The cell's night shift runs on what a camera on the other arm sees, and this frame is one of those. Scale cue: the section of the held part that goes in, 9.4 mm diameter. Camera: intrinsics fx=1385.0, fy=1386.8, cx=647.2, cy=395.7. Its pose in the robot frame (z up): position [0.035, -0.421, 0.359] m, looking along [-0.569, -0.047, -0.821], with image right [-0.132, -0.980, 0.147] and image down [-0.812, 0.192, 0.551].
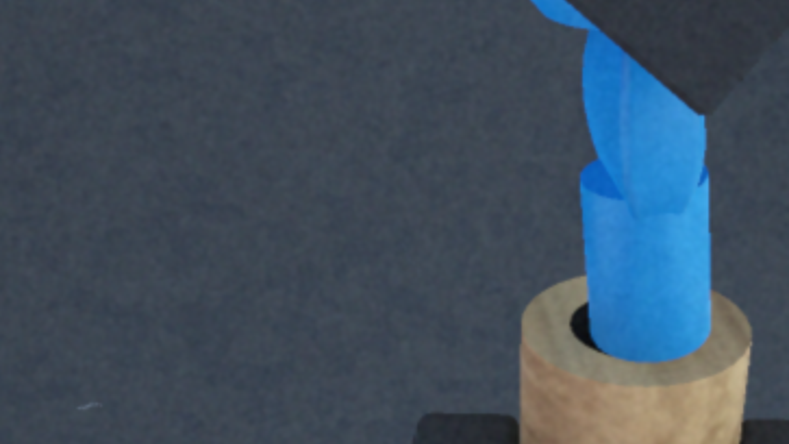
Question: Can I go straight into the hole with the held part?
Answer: No. Swing the held part's back end 6 deg to the right, pivoting on its leading end. Move the held part 1.1 mm to the left and 2.0 mm further from the camera. Then push it straight in.
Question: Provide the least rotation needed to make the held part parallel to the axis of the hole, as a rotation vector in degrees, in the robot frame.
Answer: [0, -1, -5]
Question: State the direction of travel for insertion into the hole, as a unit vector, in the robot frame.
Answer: [-0.98, 0.19, 0.01]
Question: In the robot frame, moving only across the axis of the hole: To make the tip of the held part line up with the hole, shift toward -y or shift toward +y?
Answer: +y
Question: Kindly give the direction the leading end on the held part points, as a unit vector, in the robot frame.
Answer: [-0.99, 0.10, 0.03]
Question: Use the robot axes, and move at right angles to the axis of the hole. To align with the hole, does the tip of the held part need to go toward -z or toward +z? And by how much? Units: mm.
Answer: -z, 2.2 mm
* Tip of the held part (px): [650, 333]
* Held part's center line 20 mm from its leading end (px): [640, 86]
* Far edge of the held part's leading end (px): [652, 305]
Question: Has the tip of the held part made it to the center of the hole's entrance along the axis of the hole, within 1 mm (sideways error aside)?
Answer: Yes
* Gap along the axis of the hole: 0.5 mm
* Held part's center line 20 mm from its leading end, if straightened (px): [667, 86]
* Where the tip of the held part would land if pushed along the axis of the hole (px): [650, 339]
